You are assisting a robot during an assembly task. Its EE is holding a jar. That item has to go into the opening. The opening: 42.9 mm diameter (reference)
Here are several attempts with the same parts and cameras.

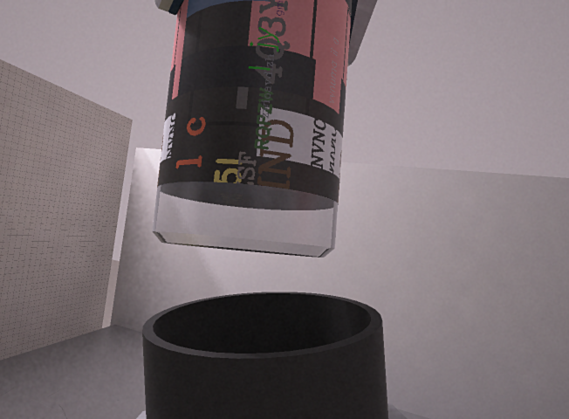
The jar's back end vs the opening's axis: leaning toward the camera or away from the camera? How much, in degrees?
away, 4 deg

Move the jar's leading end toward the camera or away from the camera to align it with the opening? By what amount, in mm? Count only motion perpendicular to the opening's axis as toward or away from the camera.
toward, 1 mm
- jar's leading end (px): (242, 249)

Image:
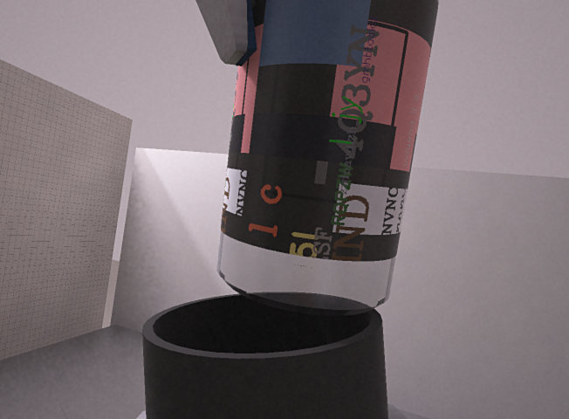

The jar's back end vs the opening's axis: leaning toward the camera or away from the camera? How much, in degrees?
toward, 8 deg

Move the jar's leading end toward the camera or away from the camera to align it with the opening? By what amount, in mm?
toward, 7 mm
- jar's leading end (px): (299, 284)

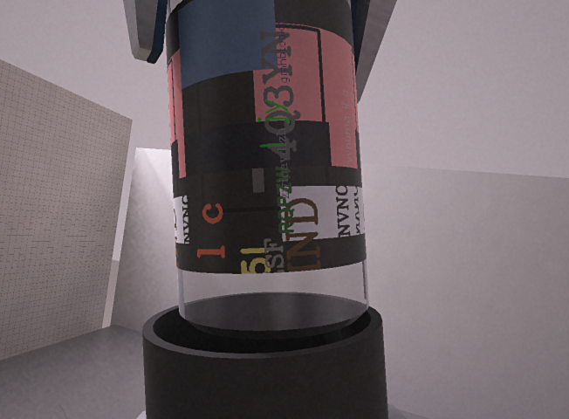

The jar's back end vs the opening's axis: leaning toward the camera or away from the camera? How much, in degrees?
0 deg

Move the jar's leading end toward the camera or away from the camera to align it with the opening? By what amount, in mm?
away, 1 mm
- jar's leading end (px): (272, 312)

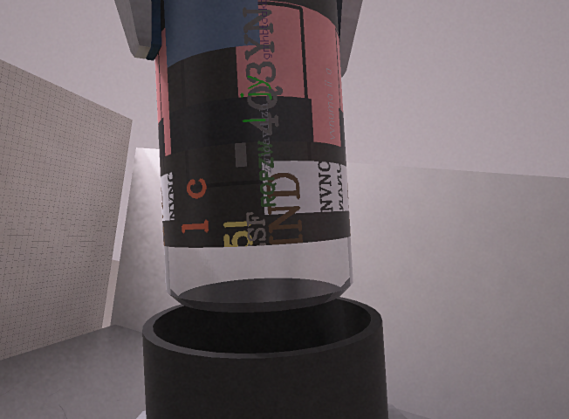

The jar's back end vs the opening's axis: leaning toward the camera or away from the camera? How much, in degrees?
0 deg

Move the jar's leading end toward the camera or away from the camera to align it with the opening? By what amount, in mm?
0 mm
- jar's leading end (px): (259, 291)

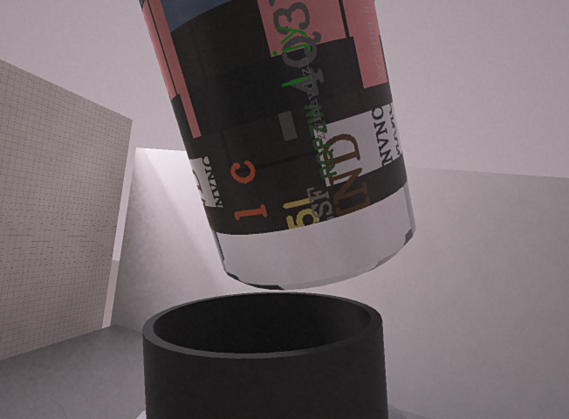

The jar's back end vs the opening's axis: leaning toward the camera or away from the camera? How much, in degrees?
toward, 15 deg

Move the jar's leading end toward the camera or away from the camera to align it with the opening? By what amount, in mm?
away, 1 mm
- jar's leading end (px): (315, 248)

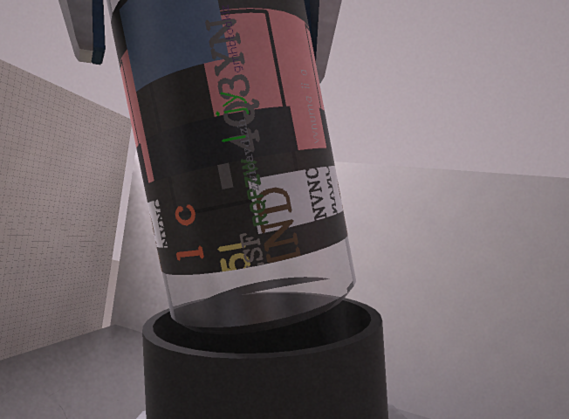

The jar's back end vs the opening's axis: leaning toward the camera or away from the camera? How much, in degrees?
toward, 4 deg

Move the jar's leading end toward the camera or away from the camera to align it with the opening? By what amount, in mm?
0 mm
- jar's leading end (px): (263, 300)

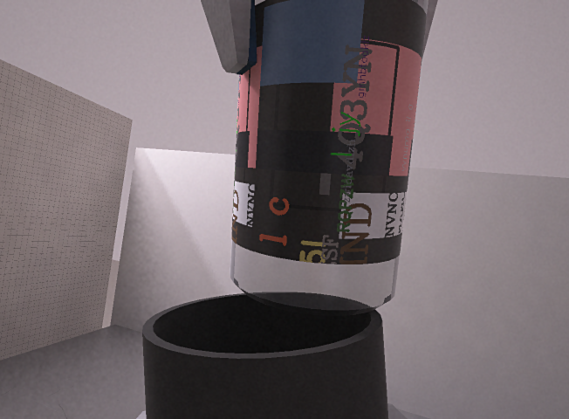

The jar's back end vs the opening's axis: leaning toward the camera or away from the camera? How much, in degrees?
toward, 9 deg

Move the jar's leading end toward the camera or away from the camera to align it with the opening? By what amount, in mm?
toward, 12 mm
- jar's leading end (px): (309, 285)

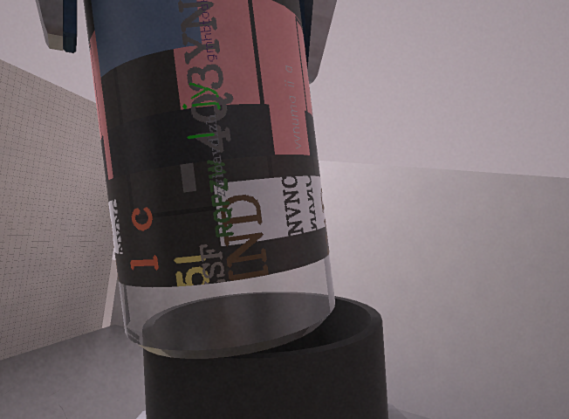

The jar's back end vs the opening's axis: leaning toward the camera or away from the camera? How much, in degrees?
toward, 2 deg

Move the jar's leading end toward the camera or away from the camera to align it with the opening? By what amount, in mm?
away, 8 mm
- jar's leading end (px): (232, 319)
